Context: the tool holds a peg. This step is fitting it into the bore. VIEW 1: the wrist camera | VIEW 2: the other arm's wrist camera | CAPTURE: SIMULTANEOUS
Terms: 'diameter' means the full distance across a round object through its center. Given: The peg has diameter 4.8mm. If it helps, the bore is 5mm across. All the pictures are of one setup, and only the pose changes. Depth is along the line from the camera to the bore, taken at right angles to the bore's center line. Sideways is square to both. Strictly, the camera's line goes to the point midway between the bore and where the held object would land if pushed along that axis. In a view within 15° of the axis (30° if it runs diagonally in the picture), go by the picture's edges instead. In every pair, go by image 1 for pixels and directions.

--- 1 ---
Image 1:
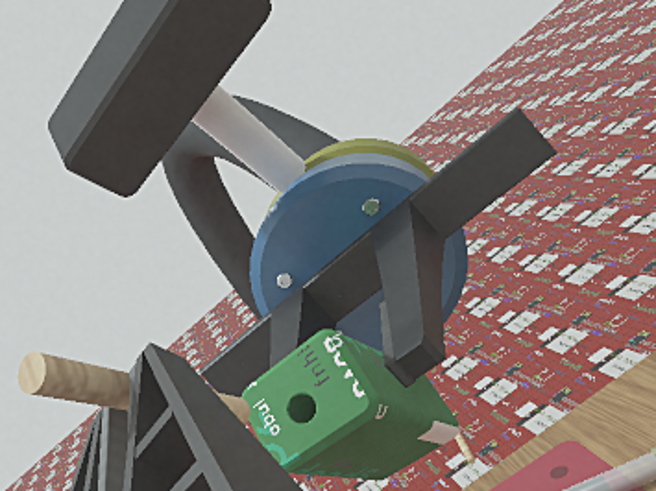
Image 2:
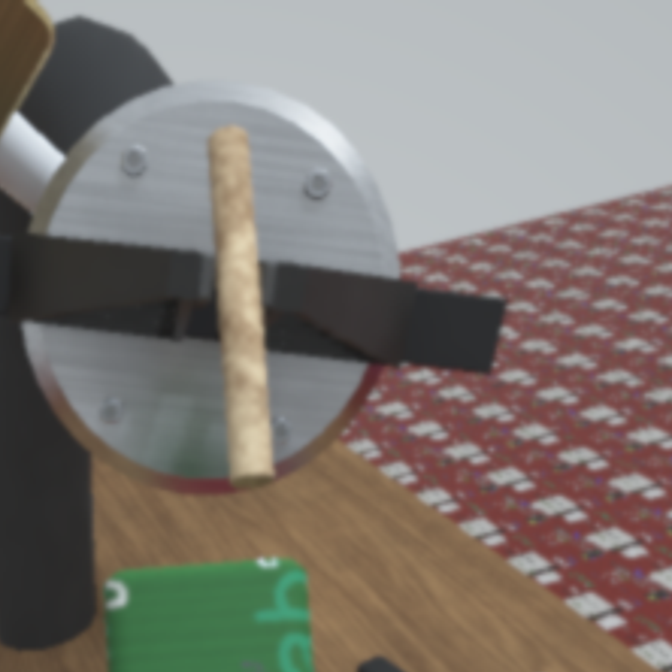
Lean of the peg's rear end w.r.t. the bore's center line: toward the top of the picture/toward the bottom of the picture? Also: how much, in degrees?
0.0°
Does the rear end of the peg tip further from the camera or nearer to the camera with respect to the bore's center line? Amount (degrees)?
0.0°
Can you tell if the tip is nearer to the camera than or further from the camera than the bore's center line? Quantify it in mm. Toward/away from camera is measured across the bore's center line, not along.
5 mm further
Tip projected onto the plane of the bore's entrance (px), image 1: (273, 419)

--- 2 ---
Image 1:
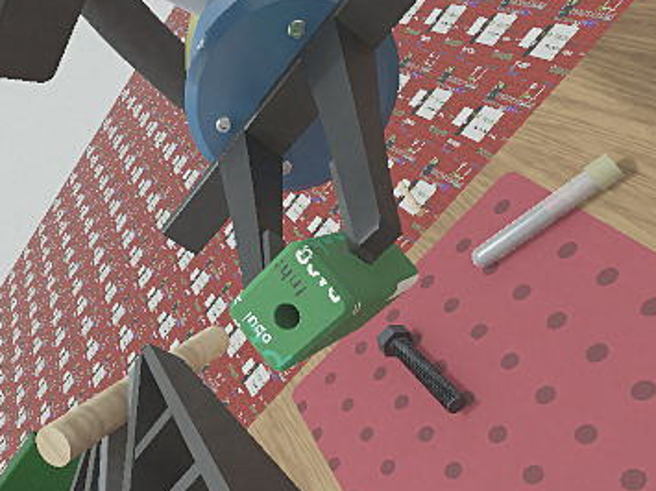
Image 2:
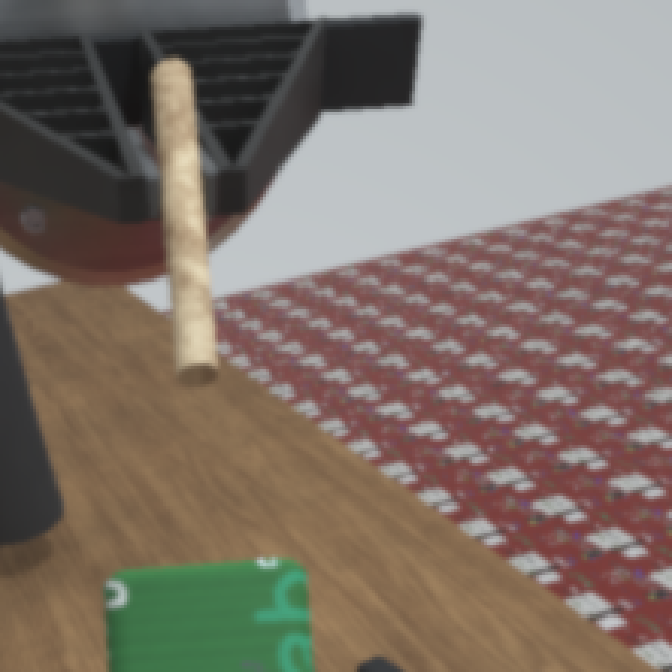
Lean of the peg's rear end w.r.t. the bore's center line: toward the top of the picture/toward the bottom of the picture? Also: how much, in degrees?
5.6° down
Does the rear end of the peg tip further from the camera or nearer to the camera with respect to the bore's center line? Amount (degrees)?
2.9° nearer
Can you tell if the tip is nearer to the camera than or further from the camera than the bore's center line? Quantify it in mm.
0 mm
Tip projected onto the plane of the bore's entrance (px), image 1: (282, 312)

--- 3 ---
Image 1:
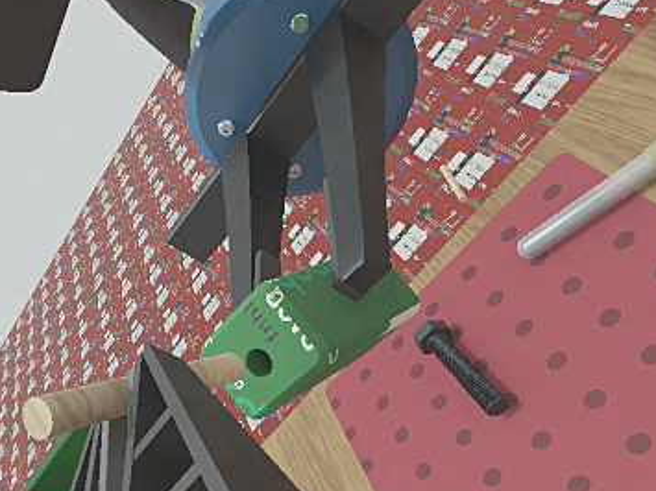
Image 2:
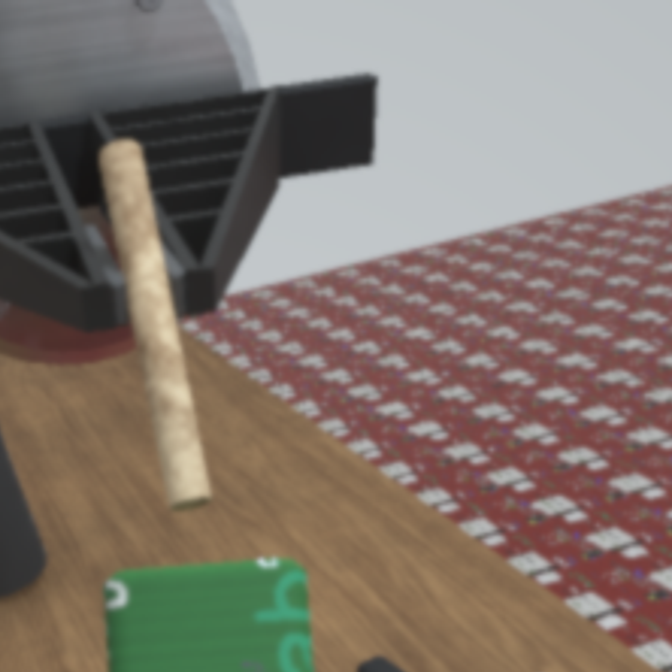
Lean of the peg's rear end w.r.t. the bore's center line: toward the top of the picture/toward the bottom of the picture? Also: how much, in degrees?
6.0° up
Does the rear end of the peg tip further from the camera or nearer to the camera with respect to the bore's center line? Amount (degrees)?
6.3° nearer
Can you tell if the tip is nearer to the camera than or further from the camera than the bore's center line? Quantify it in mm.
1 mm nearer
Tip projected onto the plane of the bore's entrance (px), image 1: (261, 353)

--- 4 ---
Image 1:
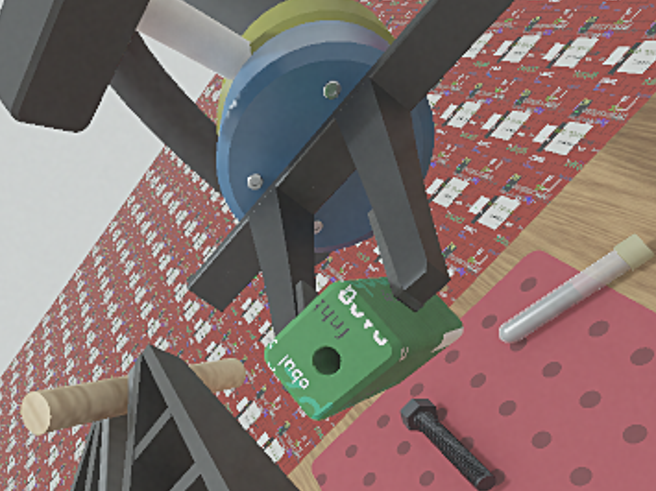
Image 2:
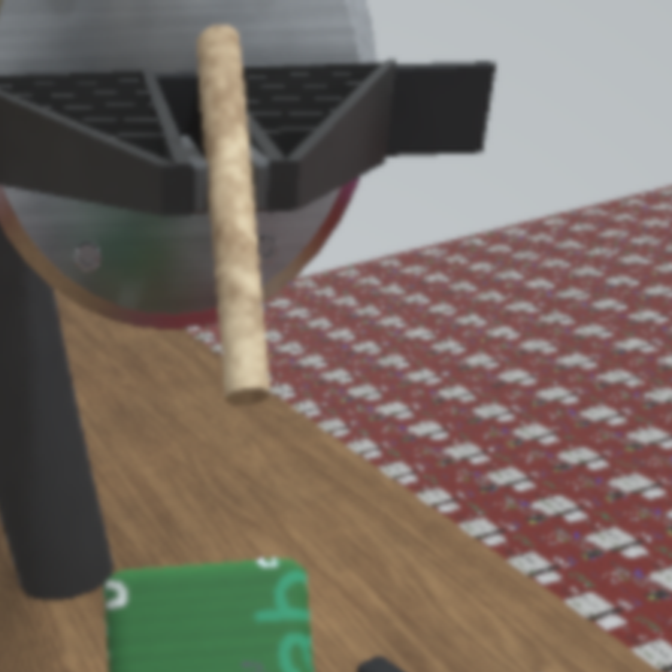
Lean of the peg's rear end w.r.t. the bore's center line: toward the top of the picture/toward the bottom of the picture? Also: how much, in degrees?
2.0° up
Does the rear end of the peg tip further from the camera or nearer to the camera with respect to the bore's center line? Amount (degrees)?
0.0°
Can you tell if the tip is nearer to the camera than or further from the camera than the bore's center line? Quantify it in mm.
7 mm further
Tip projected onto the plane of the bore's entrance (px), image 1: (287, 358)
